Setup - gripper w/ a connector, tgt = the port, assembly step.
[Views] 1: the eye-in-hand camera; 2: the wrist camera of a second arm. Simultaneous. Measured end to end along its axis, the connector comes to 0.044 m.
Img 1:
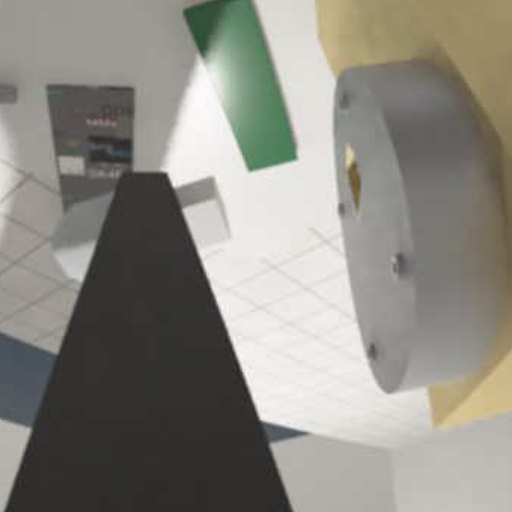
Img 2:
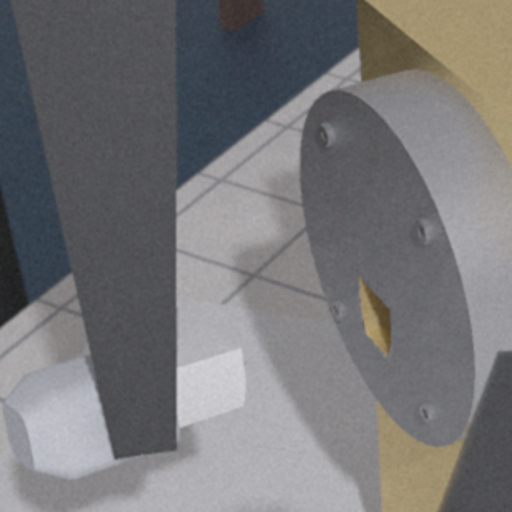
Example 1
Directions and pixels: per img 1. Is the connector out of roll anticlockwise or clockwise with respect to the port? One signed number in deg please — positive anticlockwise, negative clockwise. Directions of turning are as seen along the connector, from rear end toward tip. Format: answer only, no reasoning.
14

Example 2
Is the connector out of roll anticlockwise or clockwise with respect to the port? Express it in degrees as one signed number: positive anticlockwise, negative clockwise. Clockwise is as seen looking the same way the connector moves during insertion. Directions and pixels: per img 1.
14

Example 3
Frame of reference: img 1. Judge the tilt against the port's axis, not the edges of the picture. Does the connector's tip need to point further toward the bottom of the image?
Yes

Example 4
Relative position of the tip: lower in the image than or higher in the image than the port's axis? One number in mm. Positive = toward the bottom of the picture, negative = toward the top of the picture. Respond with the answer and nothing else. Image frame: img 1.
1

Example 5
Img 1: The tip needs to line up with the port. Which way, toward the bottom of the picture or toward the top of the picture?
up
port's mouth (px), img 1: (353, 178)
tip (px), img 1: (221, 203)
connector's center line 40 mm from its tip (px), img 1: (78, 246)
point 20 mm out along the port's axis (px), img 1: (275, 190)
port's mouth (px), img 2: (375, 319)
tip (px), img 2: (230, 368)
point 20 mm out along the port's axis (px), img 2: (290, 348)
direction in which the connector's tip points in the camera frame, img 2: [0.77, -0.29, 0.57]
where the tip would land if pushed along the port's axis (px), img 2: (377, 317)
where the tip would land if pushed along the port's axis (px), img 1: (354, 183)
